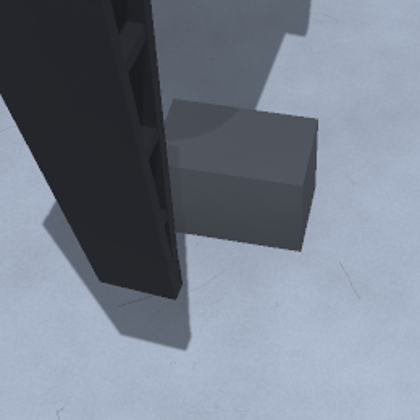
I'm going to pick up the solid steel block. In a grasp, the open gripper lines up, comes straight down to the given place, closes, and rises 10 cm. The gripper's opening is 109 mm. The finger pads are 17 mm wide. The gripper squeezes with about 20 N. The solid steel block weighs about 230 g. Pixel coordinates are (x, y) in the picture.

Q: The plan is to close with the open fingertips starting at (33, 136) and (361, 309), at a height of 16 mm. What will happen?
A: It slips out as the fingers close.
